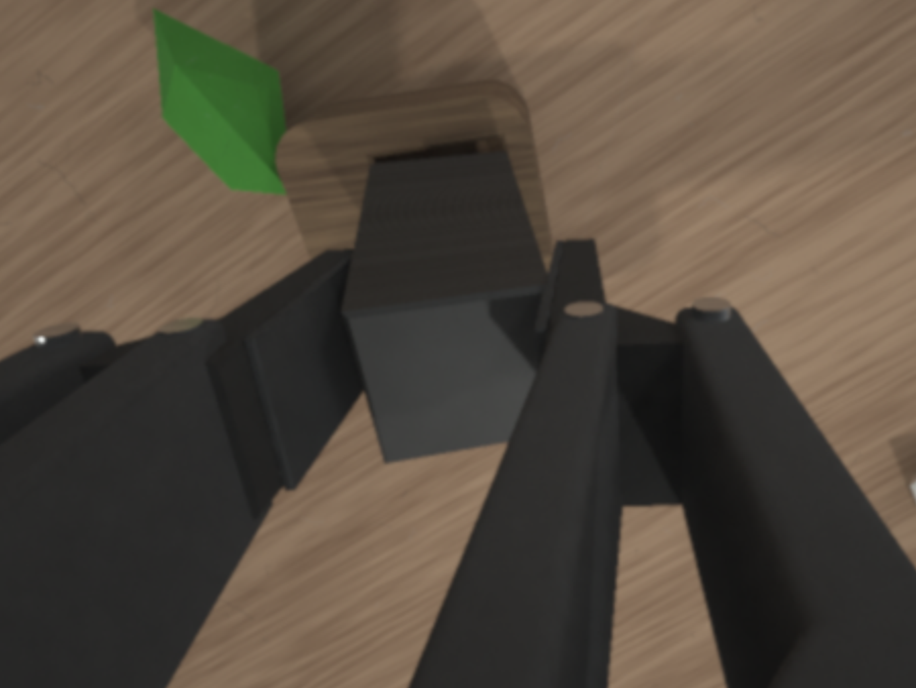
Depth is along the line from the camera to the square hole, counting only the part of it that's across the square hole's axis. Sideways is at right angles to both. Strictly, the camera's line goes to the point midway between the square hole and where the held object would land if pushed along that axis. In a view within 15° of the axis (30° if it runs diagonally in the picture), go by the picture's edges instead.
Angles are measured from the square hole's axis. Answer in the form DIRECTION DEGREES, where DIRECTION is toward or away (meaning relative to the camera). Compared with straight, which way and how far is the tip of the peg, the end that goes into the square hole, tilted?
toward 2
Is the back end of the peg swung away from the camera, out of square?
Yes
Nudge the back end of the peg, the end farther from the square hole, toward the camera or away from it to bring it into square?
Toward the camera
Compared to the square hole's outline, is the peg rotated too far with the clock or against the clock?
with
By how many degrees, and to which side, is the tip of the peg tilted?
9° to the left
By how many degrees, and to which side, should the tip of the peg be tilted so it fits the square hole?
9° to the right
